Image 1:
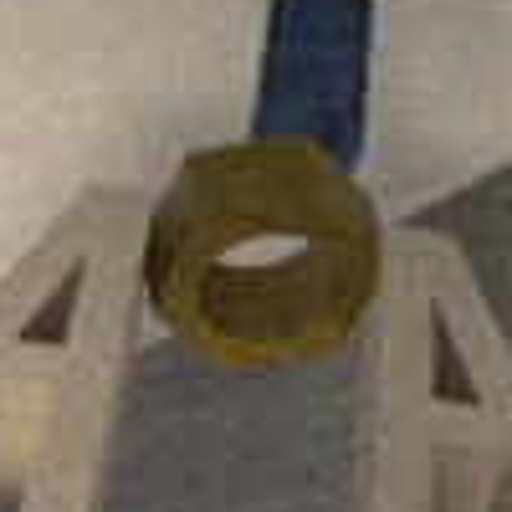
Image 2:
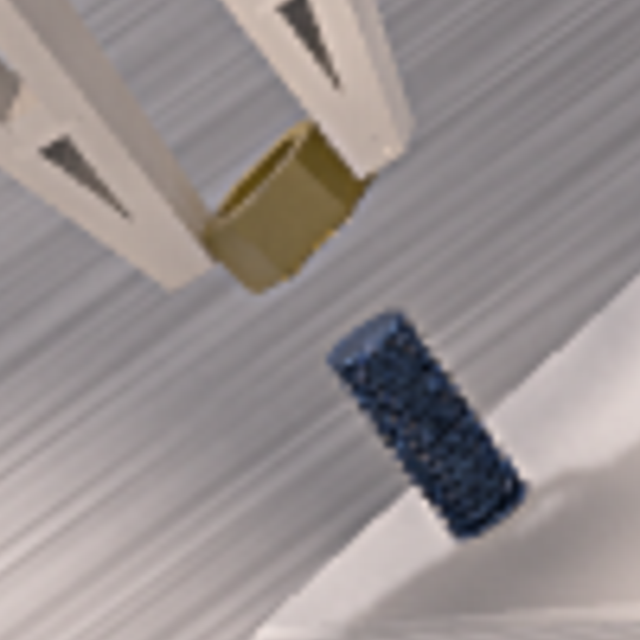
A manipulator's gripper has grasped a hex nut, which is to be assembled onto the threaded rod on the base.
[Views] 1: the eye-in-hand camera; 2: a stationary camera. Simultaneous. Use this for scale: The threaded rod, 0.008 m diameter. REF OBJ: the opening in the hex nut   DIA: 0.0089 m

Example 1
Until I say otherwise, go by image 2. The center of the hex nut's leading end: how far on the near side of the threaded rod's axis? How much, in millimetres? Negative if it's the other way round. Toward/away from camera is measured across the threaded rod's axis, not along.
2.7
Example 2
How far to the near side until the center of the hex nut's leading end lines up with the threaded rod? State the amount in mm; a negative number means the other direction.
-2.7
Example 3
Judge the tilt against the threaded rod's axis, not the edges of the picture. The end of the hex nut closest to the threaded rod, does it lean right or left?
It leans right.
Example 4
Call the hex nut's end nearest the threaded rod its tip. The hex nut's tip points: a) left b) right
b
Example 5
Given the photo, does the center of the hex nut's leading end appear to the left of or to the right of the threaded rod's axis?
Right
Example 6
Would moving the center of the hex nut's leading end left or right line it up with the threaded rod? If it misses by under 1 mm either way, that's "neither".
Left
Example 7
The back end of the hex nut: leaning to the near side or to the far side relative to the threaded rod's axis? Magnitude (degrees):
5° to the far side
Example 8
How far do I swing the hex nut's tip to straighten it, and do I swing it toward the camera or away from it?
5°, away from the camera
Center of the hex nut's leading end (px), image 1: x=256, y=215
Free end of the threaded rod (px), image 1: x=305, y=149
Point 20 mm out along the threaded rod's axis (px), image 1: x=282, y=353
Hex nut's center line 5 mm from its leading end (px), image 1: x=266, y=269
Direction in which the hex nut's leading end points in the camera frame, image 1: [-0.15, -0.57, 0.81]
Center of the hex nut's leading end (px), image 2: x=319, y=232
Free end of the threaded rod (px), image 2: x=363, y=336
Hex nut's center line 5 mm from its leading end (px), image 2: x=274, y=191
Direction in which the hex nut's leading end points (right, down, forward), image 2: [0.71, 0.67, 0.23]
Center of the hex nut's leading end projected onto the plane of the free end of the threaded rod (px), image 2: x=388, y=328
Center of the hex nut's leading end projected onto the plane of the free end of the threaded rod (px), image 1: x=269, y=120
